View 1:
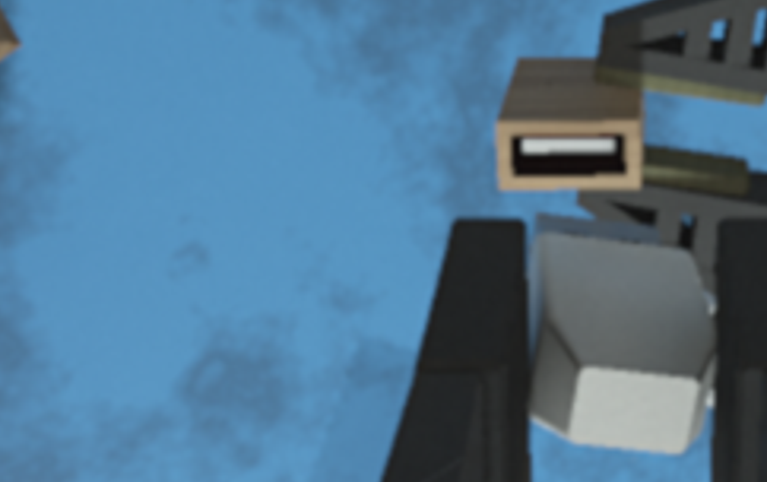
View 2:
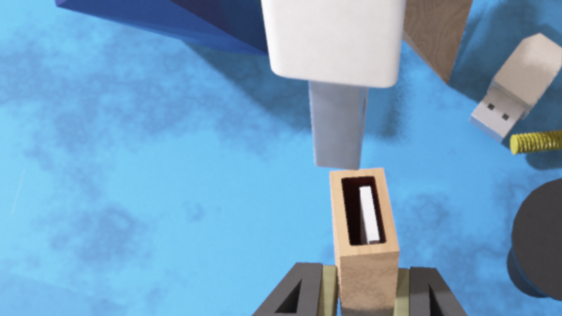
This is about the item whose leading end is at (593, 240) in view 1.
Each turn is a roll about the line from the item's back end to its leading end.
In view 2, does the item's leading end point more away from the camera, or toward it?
away
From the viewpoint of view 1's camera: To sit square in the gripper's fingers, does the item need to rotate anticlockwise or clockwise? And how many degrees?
anticlockwise, 10°
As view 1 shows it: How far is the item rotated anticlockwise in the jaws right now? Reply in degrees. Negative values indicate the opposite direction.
-10
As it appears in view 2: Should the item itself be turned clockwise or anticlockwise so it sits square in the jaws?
anticlockwise
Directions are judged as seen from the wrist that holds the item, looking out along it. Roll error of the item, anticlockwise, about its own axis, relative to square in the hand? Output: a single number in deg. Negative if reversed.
-10
